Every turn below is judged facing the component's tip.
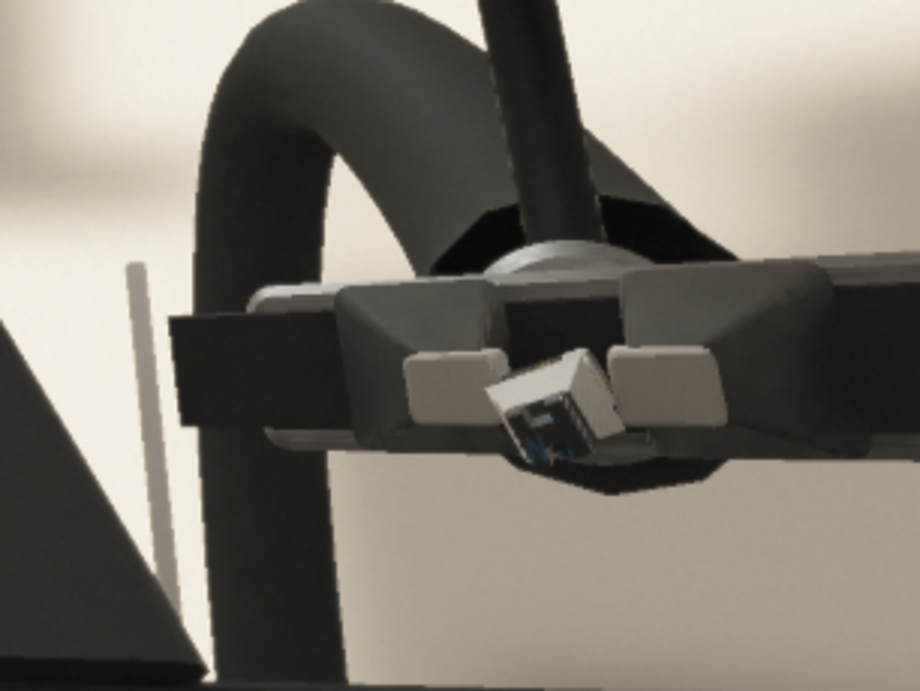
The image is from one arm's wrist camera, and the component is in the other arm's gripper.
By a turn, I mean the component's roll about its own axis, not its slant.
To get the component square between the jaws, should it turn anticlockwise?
no
